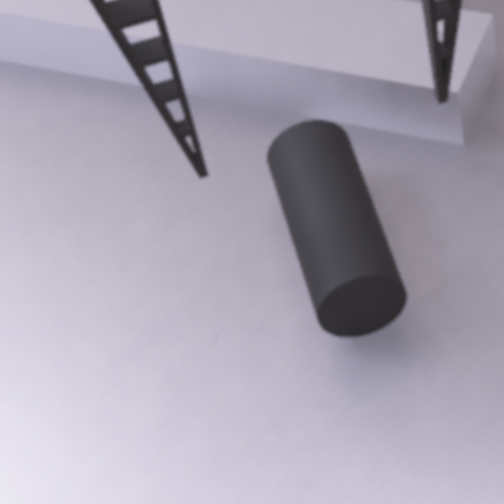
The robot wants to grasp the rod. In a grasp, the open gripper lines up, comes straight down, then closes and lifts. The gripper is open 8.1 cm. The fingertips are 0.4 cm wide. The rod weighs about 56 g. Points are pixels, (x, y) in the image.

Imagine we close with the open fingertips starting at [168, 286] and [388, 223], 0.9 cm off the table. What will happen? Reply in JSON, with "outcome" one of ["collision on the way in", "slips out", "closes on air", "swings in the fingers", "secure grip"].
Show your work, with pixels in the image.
Way in: clear.
The fingers overlap it by 2.3 cm from their tips.
Width at the pads: 3.1 cm
Once gripped, the pads press on it head-on.
Weight: about 56 g
Center of mass: [334, 225], 0.1 cm horizontally from the middle of where it's gripped
The pads can hold that.
Answer: {"outcome": "secure grip"}
